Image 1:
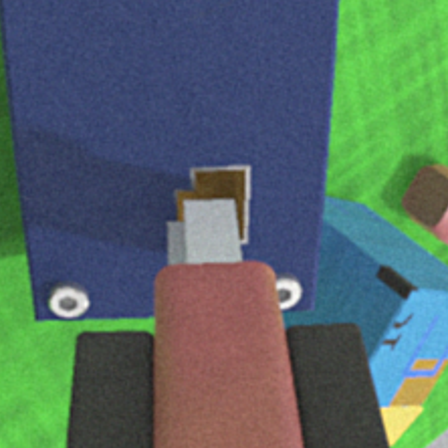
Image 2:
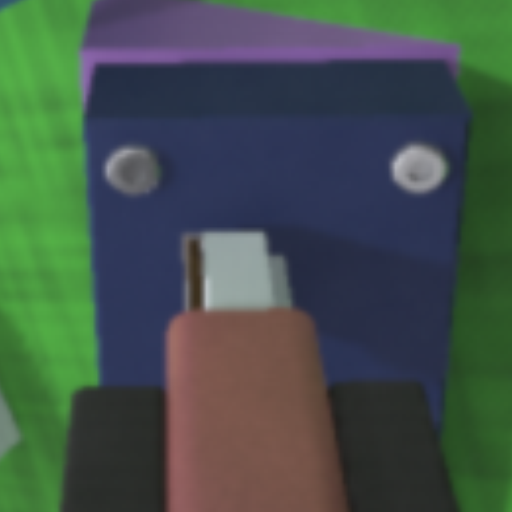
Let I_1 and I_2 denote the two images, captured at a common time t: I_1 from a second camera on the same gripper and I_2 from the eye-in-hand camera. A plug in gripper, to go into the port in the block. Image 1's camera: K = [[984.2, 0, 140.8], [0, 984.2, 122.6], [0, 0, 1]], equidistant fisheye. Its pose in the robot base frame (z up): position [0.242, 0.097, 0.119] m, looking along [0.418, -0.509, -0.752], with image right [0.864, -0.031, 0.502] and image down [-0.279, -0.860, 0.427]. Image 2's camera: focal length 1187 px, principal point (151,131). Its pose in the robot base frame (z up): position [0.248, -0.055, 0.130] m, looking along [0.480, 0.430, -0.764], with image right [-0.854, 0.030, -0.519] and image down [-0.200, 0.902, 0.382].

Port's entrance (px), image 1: (219,206)
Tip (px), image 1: (208,235)
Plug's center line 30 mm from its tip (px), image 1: (221,388)
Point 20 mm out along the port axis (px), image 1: (233,303)
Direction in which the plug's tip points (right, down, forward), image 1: [0.01, -0.47, 0.88]
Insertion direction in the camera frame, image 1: [-0.02, -0.51, 0.86]
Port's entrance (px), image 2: (218,282)
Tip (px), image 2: (233,274)
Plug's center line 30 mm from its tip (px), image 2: (250,468)
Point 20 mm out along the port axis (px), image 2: (221,392)
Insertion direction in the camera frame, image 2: [0.04, -0.43, 0.90]
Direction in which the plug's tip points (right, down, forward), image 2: [0.01, -0.47, 0.88]
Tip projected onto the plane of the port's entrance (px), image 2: (233,261)
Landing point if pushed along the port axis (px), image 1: (207,223)

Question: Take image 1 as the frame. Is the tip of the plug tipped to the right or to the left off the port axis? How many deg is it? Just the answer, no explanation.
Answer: Right, 1°

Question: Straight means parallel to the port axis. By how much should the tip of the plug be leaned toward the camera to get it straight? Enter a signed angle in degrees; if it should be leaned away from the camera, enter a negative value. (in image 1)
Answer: 3°

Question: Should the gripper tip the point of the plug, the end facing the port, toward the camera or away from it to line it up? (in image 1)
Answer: Toward the camera

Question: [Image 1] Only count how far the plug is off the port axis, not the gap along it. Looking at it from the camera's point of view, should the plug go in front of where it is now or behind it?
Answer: front

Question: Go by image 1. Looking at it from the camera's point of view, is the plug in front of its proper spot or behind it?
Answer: behind

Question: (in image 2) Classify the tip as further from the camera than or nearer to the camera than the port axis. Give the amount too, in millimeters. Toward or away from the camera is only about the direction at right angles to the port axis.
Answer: Nearer, 3 mm

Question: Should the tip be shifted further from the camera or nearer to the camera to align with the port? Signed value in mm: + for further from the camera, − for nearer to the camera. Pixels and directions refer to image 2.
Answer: 3
